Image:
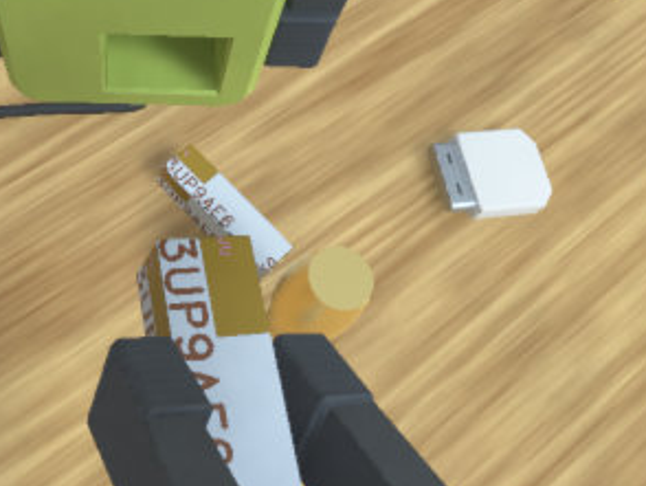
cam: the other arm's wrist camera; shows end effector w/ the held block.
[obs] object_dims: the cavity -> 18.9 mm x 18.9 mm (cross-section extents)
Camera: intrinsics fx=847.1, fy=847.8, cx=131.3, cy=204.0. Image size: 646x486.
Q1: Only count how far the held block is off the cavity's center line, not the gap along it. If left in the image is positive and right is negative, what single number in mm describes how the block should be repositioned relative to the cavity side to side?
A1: +5 mm

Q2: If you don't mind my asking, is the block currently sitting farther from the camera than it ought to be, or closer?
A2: farther

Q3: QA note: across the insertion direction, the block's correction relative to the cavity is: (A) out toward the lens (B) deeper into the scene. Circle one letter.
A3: A

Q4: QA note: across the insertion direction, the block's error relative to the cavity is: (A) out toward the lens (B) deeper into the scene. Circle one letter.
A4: B

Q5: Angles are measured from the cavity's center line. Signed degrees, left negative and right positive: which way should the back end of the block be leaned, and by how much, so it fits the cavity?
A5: -9°

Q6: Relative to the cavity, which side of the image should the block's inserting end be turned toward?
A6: Right

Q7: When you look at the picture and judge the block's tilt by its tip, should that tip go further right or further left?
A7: The tip should go further right.

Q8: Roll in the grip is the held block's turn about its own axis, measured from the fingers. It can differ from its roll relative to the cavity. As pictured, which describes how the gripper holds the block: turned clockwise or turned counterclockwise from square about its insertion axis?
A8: It's held turned counterclockwise from square.

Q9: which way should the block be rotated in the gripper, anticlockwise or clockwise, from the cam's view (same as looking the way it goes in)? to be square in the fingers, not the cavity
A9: clockwise

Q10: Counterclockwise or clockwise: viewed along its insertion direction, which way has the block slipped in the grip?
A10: It has slipped counterclockwise in the grip.

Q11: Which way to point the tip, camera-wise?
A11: Toward the camera.

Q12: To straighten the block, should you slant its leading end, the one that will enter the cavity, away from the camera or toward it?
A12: toward

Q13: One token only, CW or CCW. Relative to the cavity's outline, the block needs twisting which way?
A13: CCW
